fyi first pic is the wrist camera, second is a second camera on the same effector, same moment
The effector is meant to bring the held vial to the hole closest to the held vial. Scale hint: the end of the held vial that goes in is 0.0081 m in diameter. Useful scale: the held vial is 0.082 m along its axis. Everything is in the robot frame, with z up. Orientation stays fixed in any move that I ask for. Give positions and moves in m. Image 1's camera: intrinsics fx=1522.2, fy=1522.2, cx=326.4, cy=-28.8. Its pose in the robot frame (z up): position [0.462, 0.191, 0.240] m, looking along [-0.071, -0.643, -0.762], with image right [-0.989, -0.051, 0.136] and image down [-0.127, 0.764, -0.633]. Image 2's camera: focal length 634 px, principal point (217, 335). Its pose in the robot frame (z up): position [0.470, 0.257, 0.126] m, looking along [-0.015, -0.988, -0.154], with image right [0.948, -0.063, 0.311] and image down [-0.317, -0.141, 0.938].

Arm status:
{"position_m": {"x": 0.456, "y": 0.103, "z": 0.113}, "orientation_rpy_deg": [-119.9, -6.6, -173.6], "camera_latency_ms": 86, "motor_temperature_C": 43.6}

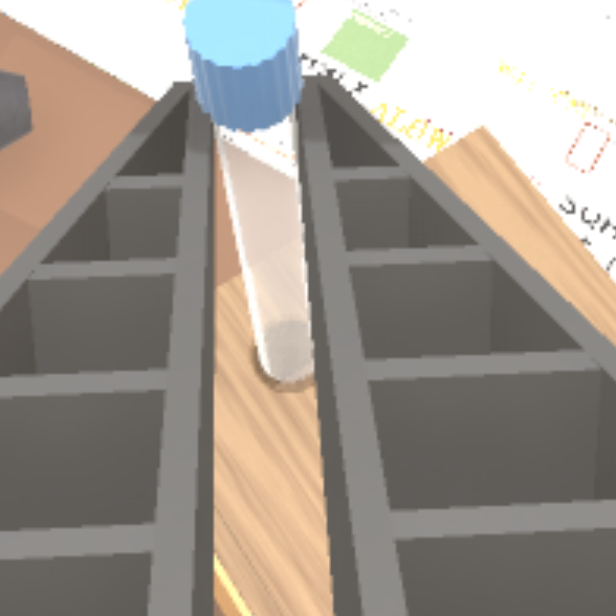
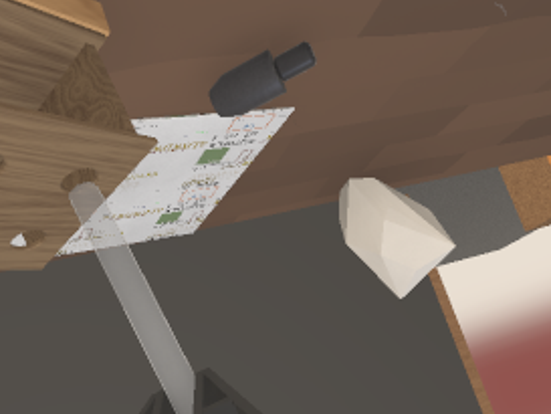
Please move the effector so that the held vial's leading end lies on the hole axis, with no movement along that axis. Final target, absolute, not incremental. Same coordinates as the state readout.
{"x": 0.456, "y": 0.101, "z": 0.113}
